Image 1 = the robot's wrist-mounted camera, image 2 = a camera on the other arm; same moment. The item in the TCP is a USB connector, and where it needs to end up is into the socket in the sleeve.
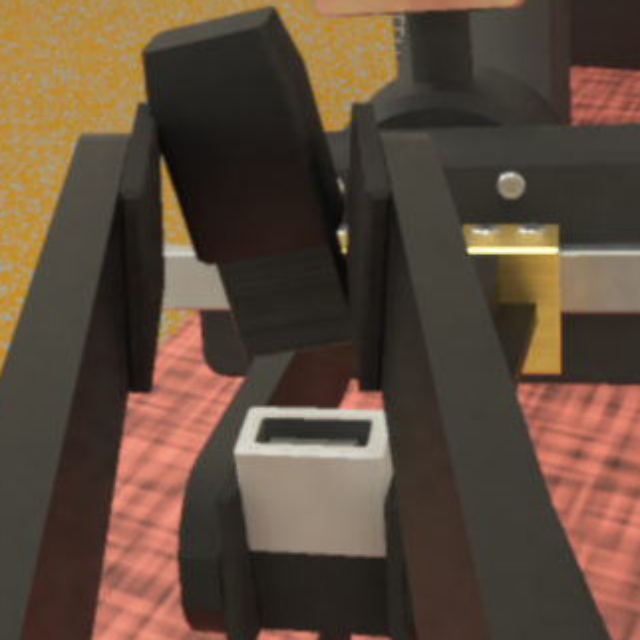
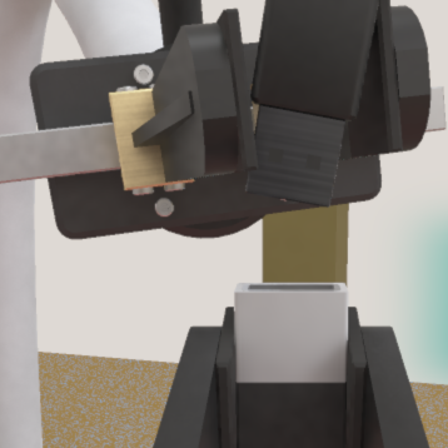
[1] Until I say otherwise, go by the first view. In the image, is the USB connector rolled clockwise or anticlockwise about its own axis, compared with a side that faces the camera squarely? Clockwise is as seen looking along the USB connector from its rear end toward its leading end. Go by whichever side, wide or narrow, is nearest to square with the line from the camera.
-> Clockwise
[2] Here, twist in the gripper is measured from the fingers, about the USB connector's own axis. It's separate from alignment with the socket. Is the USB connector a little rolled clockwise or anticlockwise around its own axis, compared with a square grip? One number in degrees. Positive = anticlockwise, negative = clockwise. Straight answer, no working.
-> -11.3
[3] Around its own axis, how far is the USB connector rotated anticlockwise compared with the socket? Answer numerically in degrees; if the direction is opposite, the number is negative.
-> 1.5
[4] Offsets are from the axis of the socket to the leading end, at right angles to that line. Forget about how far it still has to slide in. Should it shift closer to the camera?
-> No
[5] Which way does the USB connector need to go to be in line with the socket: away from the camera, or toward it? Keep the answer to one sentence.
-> It needs to go away from the camera.
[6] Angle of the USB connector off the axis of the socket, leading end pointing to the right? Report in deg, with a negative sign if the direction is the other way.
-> 9.6
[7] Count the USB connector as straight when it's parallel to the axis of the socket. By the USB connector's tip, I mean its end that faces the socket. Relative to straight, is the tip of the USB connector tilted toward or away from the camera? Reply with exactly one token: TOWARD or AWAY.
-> TOWARD
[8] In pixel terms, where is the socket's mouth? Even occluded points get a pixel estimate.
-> (313, 431)
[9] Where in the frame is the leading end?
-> (305, 340)
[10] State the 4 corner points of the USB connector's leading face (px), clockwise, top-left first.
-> (254, 337), (364, 320), (359, 342), (246, 360)
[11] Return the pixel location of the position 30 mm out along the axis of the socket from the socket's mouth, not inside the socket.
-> (284, 179)
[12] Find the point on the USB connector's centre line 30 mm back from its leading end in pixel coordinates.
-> (221, 69)
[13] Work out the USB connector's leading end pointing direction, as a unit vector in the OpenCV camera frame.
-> [0.28, 0.90, 0.35]
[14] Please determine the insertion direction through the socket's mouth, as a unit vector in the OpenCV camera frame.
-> [0.11, 0.91, 0.41]
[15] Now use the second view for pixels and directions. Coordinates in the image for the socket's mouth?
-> (291, 287)
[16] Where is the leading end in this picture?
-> (287, 199)
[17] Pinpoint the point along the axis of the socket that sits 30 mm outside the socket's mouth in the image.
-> (291, 66)
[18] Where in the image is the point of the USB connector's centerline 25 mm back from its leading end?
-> (319, 11)
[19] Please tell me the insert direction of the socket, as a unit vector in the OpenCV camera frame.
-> [0.00, 0.97, 0.25]
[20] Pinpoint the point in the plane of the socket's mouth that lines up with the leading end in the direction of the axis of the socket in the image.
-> (287, 286)
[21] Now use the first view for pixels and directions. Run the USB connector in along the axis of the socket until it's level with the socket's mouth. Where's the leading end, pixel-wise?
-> (316, 439)
